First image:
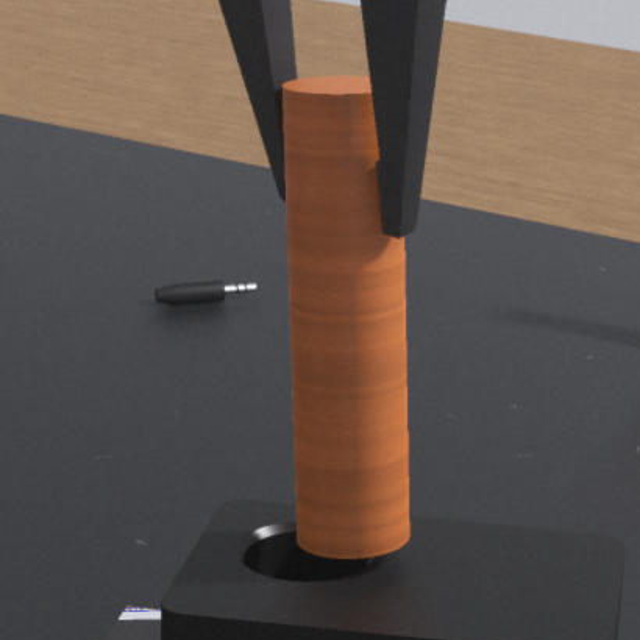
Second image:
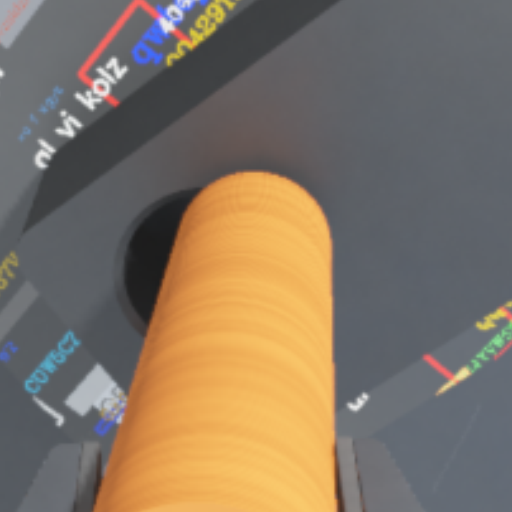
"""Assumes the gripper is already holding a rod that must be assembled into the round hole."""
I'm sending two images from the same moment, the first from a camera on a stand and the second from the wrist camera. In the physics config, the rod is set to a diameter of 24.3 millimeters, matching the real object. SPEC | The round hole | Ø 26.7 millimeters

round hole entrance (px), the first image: (306, 550)
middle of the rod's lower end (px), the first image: (353, 537)
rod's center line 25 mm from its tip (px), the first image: (350, 427)
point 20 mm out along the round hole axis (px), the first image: (309, 465)
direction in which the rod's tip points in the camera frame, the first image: [-0.01, 0.97, 0.25]
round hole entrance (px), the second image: (204, 276)
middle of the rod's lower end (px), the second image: (253, 247)
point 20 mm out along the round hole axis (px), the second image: (205, 324)
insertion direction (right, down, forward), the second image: [-0.01, -0.47, 0.88]
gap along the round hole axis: 0.0040 m
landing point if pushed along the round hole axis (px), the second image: (252, 238)
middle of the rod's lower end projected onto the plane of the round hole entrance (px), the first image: (352, 554)
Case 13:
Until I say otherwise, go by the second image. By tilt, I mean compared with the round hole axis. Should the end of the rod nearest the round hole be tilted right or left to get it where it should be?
left
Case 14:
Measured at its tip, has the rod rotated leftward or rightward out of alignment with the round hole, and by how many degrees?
Rightward, 5°
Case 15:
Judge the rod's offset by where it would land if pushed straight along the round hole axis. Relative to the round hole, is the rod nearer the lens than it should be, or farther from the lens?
Nearer
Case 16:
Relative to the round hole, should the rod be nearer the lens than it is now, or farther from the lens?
Farther
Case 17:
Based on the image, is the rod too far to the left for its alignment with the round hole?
No
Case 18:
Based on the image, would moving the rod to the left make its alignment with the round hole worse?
No
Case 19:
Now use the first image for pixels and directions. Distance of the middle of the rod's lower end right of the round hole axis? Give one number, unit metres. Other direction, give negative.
+0.0101
